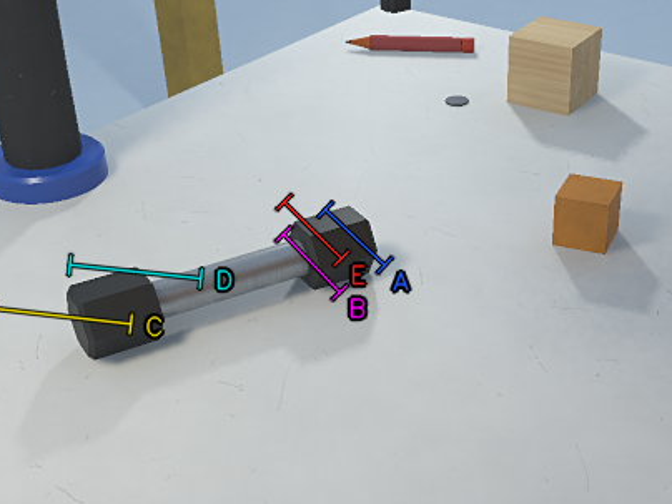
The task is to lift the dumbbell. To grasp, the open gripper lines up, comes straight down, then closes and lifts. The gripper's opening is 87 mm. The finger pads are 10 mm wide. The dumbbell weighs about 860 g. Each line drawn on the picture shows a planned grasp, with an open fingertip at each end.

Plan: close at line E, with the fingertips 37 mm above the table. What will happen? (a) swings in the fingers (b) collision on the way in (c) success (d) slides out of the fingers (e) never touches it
d
